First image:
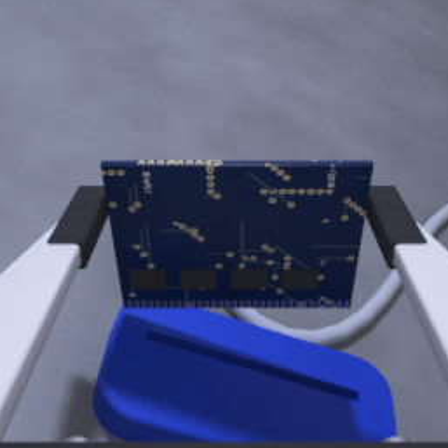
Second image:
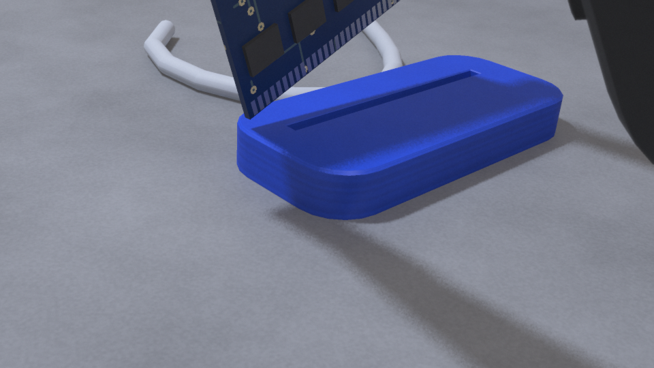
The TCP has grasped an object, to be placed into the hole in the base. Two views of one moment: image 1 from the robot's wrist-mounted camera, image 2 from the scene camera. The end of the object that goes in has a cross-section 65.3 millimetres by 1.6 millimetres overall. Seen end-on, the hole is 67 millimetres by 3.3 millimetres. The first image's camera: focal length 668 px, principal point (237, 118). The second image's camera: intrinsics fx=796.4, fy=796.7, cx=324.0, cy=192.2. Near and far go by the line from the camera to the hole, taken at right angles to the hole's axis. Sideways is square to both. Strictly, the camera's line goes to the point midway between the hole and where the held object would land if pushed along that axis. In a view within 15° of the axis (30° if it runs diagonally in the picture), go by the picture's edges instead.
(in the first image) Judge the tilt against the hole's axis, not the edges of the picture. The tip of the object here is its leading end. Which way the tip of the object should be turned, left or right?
It should be turned to the left.
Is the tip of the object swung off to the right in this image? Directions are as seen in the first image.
Yes.
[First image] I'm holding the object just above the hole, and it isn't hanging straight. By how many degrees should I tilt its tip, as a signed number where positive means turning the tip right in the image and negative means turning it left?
-18°
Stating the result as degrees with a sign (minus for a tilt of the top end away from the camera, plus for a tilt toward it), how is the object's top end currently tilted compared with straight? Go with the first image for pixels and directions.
+10°
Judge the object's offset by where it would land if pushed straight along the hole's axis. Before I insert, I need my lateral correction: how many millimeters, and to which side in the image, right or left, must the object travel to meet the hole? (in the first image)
13.4 mm, right
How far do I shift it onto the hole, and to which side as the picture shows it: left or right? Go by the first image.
13.4 mm to the right
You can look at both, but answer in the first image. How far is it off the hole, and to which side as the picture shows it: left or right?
13.4 mm to the left
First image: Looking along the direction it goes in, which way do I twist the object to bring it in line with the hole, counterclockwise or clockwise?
Twist it 5° clockwise.
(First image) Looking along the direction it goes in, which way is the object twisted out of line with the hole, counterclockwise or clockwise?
It's twisted 5° counterclockwise out of line.
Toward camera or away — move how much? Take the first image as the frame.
2.6 mm toward the camera.
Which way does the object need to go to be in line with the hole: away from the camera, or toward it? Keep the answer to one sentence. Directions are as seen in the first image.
It needs to go toward the camera.
